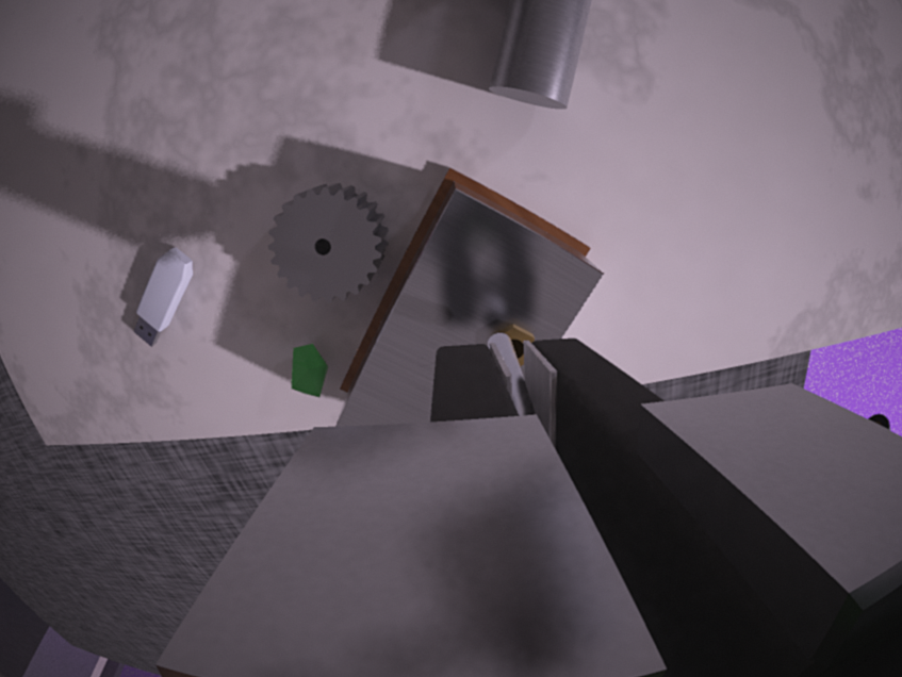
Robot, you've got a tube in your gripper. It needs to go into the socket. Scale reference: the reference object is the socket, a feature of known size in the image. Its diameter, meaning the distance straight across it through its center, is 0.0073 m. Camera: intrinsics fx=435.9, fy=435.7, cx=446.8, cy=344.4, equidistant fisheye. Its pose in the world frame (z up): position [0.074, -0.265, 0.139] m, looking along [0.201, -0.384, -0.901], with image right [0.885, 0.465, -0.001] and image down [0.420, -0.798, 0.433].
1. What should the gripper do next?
Move the tube 3.6 mm right and 6.3 mm away from the camera. Then guide it straight in.
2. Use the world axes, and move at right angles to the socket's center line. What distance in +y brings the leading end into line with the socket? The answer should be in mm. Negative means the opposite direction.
-1.9
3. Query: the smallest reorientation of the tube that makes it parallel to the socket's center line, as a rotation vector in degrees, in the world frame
[0, -1, 0]
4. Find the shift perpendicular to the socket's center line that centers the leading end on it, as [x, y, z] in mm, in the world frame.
[7.1, -1.9, 0.0]
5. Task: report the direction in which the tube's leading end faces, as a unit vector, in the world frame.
[-0.03, 0.00, -1.00]
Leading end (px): [499, 344]
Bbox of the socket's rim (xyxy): [502, 339, 524, 359]
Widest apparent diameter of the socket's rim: 23 px
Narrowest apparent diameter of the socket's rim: 21 px
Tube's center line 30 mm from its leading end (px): [515, 401]
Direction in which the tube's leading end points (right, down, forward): [-0.02, -0.45, 0.89]
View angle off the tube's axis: 28 degrees
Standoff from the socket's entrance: 6.4 mm
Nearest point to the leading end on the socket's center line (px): [516, 359]
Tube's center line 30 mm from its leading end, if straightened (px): [512, 400]
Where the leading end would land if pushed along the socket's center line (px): [497, 334]
